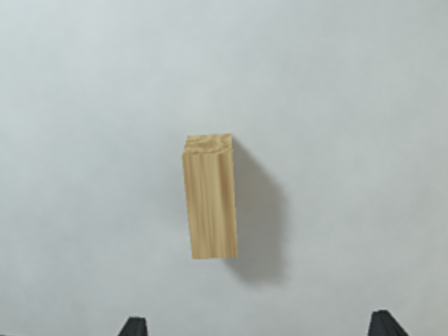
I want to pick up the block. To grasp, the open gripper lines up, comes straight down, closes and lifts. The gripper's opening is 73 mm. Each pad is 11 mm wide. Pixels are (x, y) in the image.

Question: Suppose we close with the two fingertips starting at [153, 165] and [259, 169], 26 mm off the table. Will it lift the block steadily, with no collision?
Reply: Yes.
